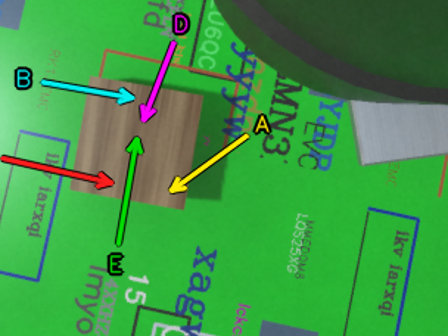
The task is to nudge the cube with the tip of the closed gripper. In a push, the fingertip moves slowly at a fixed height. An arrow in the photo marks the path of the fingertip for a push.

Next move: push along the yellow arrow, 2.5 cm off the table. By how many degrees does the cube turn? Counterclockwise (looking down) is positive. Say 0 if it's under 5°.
-24
